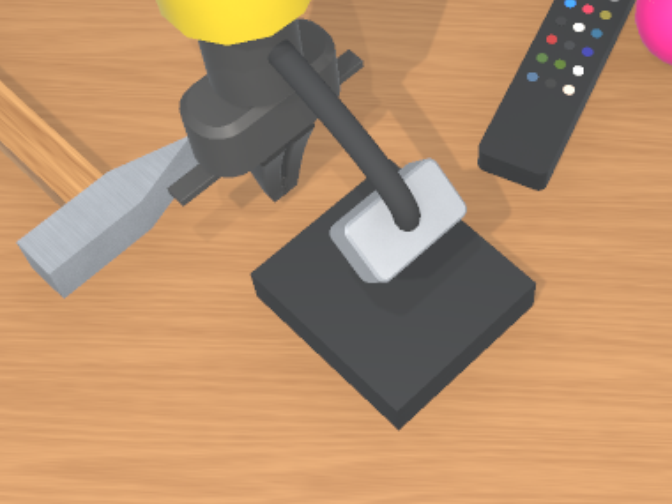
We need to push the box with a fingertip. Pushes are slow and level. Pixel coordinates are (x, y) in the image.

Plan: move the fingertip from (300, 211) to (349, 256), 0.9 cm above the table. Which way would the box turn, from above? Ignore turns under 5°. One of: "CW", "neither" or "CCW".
neither
